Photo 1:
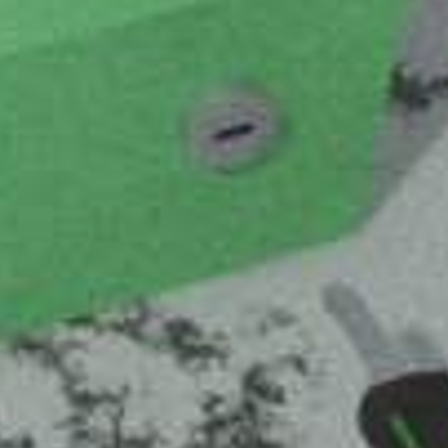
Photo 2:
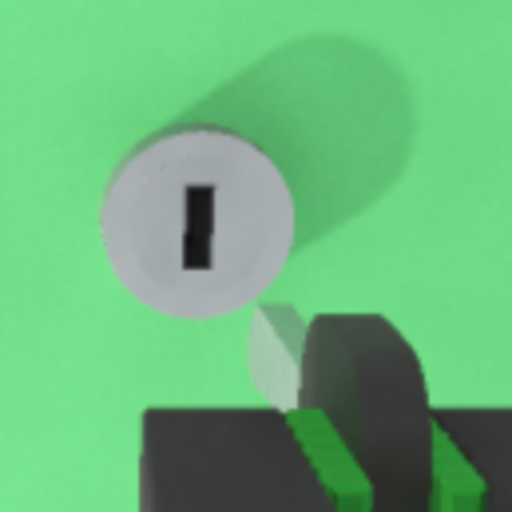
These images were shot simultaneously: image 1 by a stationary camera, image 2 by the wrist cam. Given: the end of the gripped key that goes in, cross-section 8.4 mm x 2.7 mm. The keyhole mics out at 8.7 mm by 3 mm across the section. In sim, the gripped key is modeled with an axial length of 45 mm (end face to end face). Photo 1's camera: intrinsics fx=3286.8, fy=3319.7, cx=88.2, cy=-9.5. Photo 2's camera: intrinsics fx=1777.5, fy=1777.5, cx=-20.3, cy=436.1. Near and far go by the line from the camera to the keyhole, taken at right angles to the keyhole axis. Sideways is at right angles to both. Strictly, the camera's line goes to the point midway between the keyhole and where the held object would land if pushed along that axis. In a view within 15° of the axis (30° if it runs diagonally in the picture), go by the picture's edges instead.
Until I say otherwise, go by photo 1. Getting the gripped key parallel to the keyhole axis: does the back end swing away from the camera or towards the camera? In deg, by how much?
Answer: 1° towards

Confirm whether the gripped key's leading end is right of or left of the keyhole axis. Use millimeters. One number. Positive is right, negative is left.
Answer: 0
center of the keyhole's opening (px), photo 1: [233, 132]
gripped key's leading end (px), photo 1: [328, 289]
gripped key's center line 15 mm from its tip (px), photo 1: [366, 346]
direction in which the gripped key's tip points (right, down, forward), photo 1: [-0.43, -0.66, 0.61]
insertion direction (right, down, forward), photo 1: [-0.41, -0.67, 0.62]
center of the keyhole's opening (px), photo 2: [198, 227]
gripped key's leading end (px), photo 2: [265, 346]
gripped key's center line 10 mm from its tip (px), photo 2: [286, 381]
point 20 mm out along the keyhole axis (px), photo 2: [222, 274]
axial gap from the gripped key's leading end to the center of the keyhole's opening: 43 mm
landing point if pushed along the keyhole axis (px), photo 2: [204, 229]
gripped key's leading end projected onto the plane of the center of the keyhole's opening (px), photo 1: [232, 134]
